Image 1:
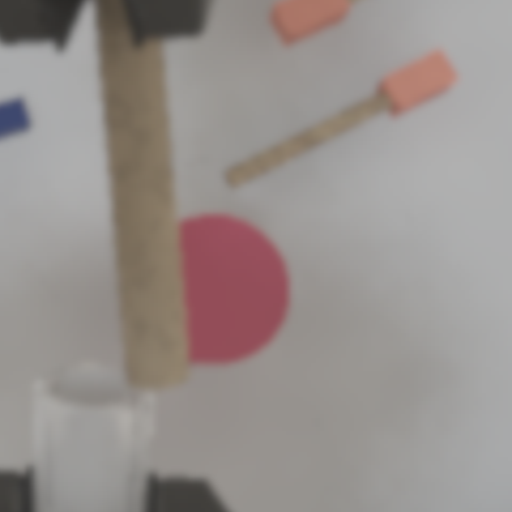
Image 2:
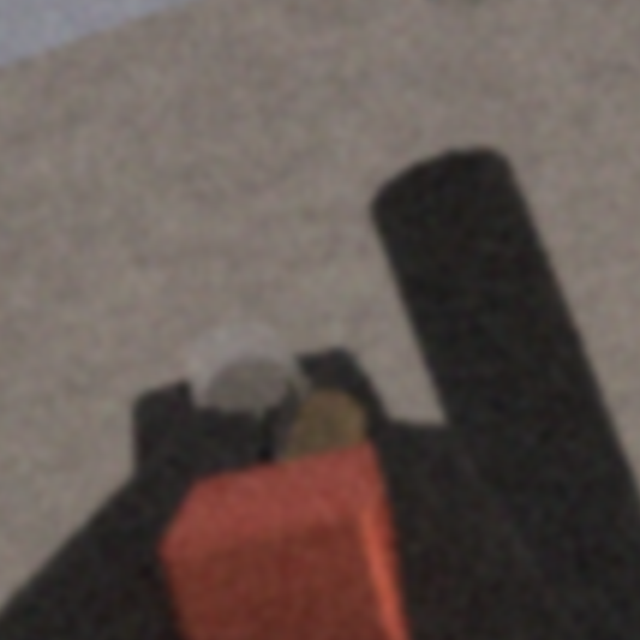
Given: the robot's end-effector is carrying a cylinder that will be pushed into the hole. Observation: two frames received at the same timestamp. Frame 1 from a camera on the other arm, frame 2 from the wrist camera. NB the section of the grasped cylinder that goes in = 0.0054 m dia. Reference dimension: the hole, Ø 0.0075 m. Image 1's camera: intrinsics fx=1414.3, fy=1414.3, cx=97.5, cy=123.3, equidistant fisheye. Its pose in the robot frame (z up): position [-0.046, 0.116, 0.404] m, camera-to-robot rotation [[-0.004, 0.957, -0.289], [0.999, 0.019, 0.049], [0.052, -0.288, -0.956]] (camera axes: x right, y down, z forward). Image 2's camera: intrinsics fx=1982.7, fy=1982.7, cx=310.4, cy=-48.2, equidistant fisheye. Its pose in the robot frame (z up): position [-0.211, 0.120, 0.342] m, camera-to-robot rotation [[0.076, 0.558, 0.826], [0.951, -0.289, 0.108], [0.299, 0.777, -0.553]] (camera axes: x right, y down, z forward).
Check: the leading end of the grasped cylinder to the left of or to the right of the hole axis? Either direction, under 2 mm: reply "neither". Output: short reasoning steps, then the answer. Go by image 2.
Tip at (329, 423), hole at (259, 416)
Gap along the axis ≈ 1.8 mm
Pushed straight in, it lands at (327, 420)
Its miss has a component of 68.6 px to the right
Scale that way ≈ 12.2 px/mm
Offset = 68.6 / 12.2 = 5.6 mm
=> right
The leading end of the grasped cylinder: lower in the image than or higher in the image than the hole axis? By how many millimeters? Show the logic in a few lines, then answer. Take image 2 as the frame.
Tip at (329, 423), hole at (259, 416)
Gap along the axis ≈ 1.8 mm
Pushed straight in, it lands at (327, 420)
Its miss has a component of 5.3 px toward the bottom of the picture
Scale that way ≈ 12.0 px/mm
Offset = 5.3 / 12.0 = 0.4 mm
=> lower, 0.4 mm
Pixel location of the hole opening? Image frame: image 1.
(94, 386)
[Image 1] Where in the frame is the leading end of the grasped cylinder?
(157, 377)
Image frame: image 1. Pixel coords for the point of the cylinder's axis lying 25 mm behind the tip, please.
(133, 86)
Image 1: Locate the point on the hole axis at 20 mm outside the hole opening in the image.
(101, 162)
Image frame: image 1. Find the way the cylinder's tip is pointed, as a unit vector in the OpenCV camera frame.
[0.09, 0.98, 0.20]
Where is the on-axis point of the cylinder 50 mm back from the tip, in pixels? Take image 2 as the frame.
(305, 547)
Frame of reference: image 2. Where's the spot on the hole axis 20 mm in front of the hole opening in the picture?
(275, 455)
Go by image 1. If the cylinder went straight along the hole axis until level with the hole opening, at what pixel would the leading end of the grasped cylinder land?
(156, 397)
